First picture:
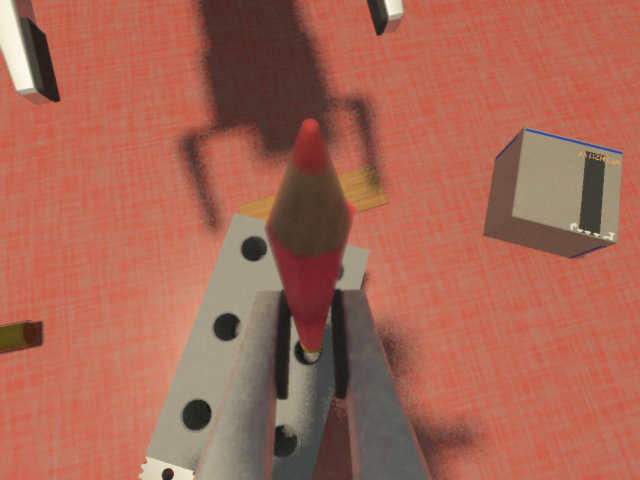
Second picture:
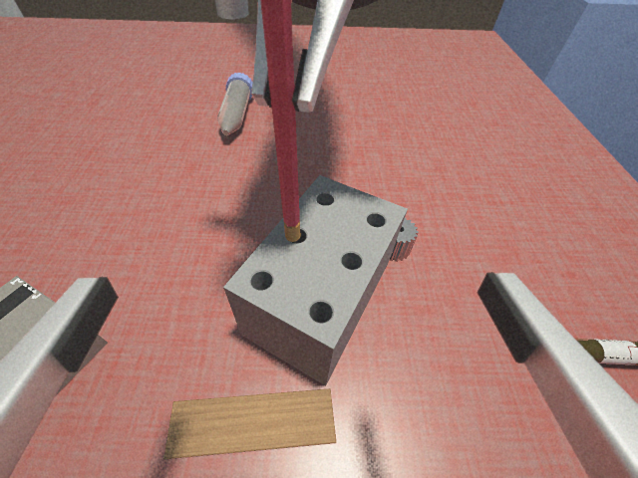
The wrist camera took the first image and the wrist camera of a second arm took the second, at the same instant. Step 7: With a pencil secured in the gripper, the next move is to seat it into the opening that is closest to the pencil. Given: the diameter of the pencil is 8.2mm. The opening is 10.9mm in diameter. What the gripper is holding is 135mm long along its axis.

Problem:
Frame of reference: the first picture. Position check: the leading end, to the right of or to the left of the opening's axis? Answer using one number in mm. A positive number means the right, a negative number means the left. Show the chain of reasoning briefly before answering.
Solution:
Leading end at [311, 342], opening at [308, 350]
Gap along the axis ≈ 1.8 mm
Pushed straight in, it lands at [311, 342]
Its miss has a component of 3.4 px to the right
Scale that way ≈ 2.56 px/mm
Offset = 3.4 / 2.56 = 1.3 mm
=> 1.3
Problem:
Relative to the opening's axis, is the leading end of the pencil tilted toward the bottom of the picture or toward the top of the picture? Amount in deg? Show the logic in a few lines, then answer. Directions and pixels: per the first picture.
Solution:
Leading end at [311, 342]
50 mm back along its center line: [311, 325]
If it were straight, that would be at [310, 339]
The difference has a component of 13.2 px toward the top of the picture
At about 3.9 px/mm, that's 13.2 / 3.9 = 3.4 mm
Its rear end leans asin(3.4 / 50) = 4° that way, so its leading end points toward the bottom of the picture
=> 4° down
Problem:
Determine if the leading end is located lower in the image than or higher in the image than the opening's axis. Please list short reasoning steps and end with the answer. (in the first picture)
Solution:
Leading end at [311, 342], opening at [308, 350]
Gap along the axis ≈ 1.8 mm
Pushed straight in, it lands at [311, 342]
Its miss has a component of 7.9 px toward the top of the picture
Scale that way ≈ 2.65 px/mm
Offset = 7.9 / 2.65 = 3.0 mm
=> higher
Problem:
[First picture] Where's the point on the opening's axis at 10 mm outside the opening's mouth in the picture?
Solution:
[307, 350]
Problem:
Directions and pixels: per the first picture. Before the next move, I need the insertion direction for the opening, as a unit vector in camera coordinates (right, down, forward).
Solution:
[-0.03, 0.27, 0.96]
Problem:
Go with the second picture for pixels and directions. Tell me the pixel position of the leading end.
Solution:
[292, 236]
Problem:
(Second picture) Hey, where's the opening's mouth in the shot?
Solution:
[296, 235]
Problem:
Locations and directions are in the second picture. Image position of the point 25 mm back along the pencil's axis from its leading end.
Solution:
[290, 206]
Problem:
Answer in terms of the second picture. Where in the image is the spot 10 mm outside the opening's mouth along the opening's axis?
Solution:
[296, 223]
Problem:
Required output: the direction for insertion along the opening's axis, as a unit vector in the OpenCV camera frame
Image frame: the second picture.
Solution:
[-0.02, 0.63, 0.77]
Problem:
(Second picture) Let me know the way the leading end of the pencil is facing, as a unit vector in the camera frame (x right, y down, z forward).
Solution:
[0.00, 0.58, 0.81]
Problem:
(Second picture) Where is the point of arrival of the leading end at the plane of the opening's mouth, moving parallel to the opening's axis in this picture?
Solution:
[292, 238]
